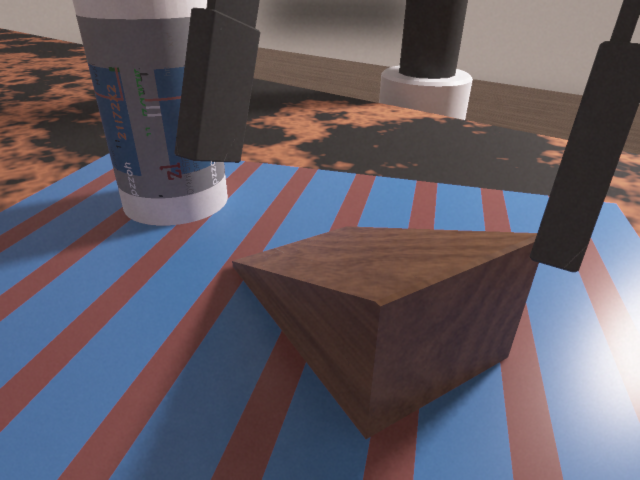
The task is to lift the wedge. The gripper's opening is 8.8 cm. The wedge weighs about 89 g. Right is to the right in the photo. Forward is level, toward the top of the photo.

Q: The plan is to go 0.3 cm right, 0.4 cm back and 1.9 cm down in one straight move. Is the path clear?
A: Yes
